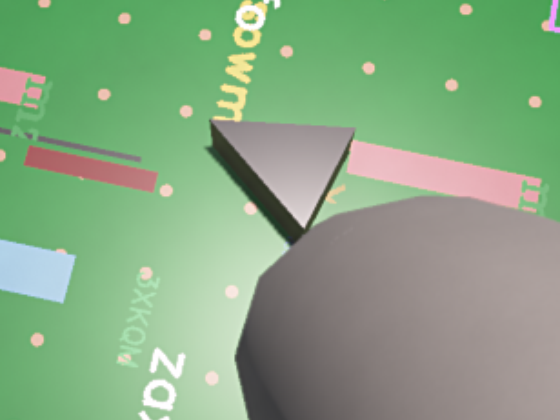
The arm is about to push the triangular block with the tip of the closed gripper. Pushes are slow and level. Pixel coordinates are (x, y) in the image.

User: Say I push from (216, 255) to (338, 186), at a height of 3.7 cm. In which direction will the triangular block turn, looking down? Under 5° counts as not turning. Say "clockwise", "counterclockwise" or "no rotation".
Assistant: counterclockwise
